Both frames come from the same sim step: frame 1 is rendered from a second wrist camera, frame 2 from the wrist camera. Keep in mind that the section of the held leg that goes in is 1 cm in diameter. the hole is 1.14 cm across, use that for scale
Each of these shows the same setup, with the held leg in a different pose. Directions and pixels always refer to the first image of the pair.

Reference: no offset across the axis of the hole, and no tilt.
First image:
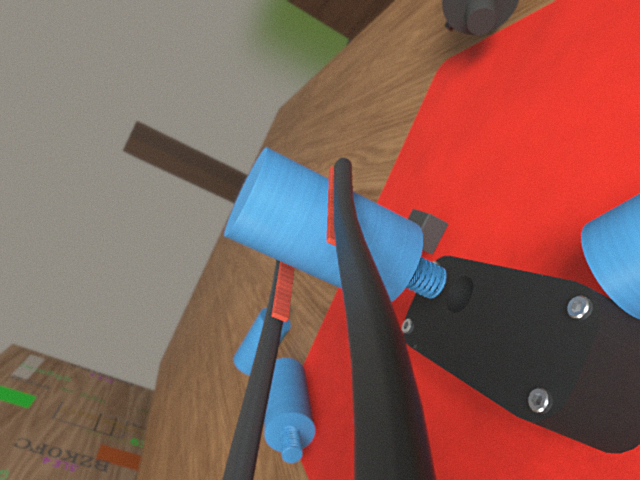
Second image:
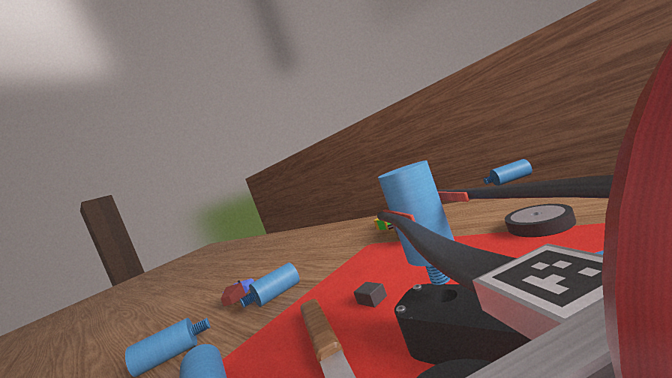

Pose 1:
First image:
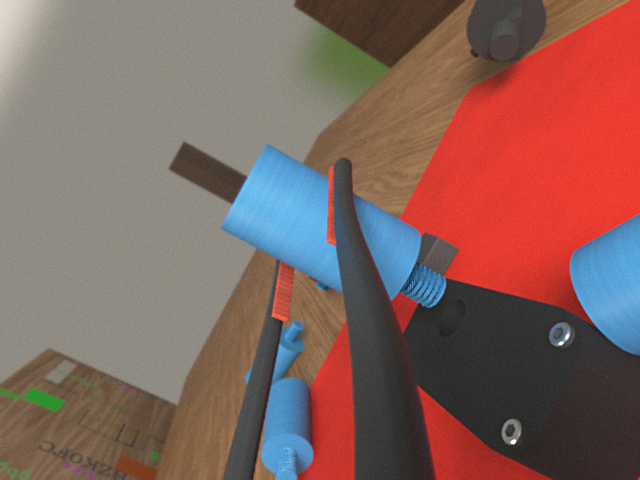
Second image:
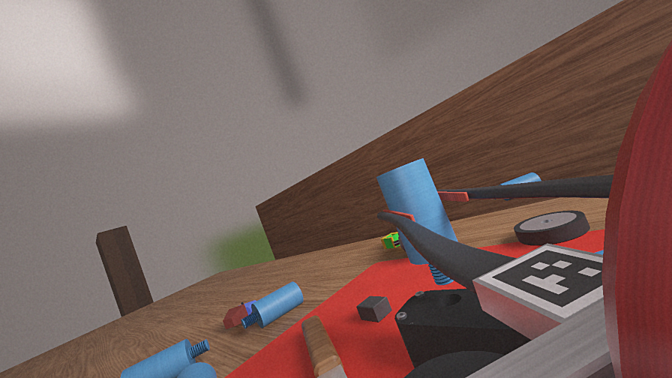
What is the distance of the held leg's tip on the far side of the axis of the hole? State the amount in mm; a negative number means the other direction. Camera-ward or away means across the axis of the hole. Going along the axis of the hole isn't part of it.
0.6
